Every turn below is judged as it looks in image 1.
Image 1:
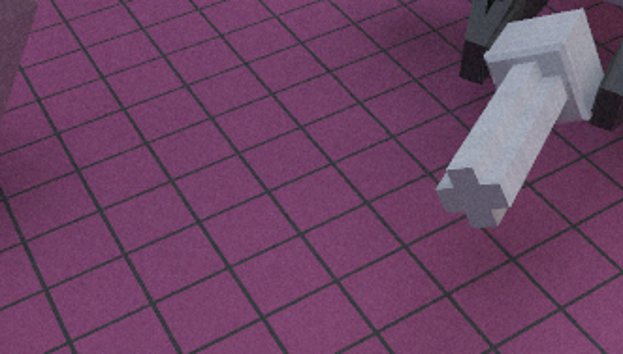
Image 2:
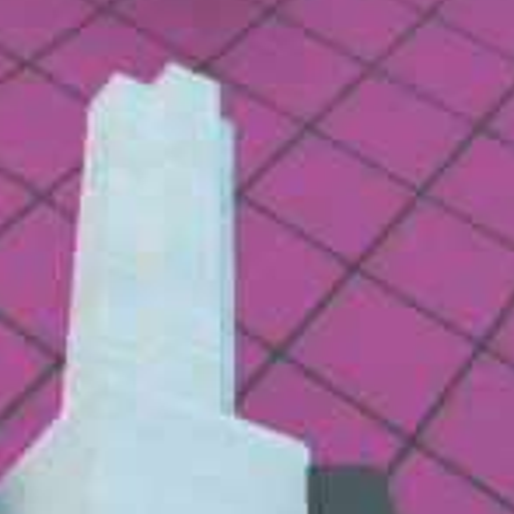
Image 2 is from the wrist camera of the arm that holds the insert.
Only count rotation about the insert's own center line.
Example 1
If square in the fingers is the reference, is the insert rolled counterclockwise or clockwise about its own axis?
Counterclockwise
